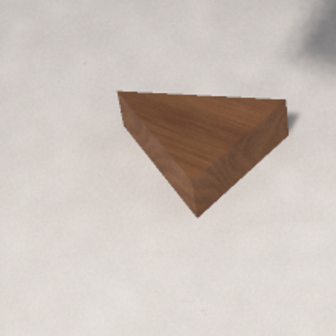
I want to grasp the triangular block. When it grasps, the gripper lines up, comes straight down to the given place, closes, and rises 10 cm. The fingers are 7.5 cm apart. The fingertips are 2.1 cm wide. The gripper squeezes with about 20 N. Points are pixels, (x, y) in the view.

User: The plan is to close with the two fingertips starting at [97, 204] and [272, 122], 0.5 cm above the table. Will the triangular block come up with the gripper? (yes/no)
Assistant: no
